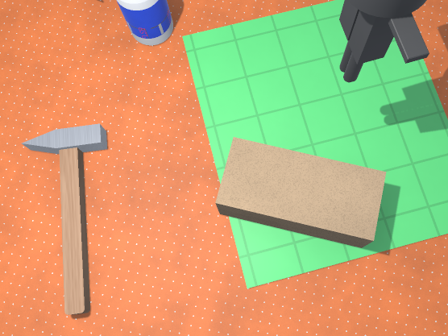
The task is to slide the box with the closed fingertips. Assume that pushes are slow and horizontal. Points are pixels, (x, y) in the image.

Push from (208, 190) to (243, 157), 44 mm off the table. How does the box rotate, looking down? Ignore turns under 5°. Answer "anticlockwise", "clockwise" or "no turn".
clockwise
